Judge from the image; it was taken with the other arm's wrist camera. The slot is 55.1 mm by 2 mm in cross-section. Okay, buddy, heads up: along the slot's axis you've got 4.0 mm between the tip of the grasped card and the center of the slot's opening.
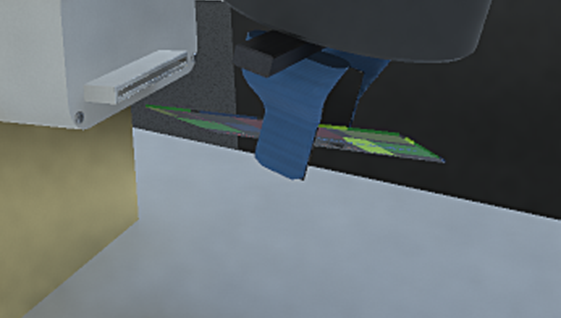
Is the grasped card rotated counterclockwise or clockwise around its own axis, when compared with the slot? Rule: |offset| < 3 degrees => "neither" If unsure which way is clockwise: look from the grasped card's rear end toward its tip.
Clockwise

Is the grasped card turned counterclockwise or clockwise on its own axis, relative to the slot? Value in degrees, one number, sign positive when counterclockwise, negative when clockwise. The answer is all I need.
-26

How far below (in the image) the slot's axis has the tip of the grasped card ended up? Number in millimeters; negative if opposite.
15

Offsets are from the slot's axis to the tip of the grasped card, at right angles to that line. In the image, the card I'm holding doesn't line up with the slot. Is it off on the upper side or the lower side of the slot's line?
lower

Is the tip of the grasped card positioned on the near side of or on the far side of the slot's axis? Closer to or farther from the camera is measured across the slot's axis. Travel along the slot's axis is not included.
Far side

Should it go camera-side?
Yes.

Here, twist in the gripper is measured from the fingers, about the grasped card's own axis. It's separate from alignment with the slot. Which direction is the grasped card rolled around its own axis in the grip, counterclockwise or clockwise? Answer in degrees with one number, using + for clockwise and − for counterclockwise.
26

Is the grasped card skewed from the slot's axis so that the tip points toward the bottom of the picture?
No

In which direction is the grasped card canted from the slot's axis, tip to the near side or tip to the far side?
Far side

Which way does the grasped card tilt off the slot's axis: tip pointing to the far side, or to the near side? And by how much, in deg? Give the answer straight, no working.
6 degrees to the far side

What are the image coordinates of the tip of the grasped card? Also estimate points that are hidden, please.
(183, 119)

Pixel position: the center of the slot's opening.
(155, 75)

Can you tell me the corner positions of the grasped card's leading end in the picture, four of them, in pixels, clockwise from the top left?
(147, 105), (215, 129), (214, 132), (147, 107)

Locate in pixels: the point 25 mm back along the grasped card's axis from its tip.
(244, 127)

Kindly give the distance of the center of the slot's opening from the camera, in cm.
28.6 cm

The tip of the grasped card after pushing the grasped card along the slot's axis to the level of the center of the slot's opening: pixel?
(173, 118)

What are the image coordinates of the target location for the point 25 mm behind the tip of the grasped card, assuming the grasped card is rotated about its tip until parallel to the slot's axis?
(247, 125)
